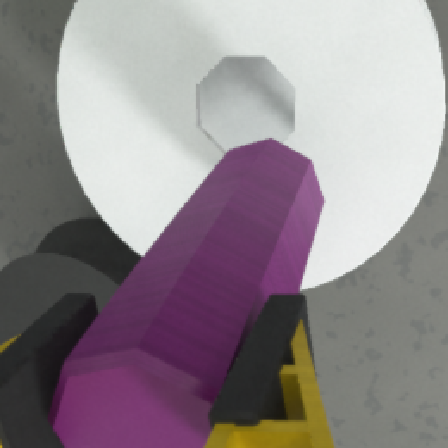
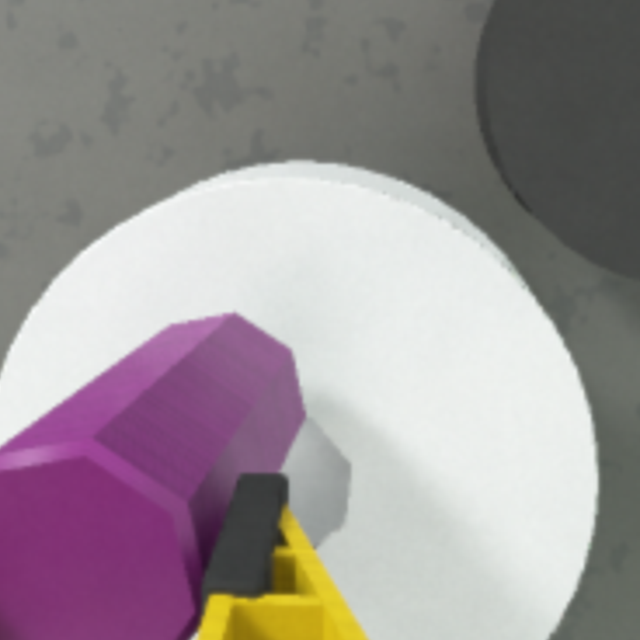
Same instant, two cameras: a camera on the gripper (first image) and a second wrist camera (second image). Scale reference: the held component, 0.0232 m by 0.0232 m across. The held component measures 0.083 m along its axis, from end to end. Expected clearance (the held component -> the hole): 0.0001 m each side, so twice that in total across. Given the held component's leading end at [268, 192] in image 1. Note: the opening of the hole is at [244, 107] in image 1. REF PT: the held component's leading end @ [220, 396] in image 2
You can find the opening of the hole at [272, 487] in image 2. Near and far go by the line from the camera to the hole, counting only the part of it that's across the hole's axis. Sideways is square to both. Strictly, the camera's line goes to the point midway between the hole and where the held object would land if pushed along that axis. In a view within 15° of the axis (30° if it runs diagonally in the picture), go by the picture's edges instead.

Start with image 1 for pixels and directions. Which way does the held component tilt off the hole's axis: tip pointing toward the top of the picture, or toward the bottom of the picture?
Up
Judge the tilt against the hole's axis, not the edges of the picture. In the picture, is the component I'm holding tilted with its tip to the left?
Yes
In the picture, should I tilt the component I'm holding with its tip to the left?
No
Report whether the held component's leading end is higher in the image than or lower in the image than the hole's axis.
Lower
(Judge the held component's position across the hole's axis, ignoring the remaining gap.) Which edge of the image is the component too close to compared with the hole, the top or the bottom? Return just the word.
bottom
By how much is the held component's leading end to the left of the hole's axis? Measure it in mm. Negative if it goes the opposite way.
-6.9
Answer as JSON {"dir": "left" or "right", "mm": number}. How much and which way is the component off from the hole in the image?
{"dir": "right", "mm": 6.9}
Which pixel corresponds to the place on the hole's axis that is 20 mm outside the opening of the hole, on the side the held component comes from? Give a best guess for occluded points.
[218, 126]
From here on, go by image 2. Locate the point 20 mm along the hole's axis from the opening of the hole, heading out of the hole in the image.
[260, 529]
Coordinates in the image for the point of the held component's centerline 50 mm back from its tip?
[146, 485]
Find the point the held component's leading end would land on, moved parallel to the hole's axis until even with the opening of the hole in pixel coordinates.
[229, 379]
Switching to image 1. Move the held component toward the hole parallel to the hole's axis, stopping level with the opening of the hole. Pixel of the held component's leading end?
[279, 177]
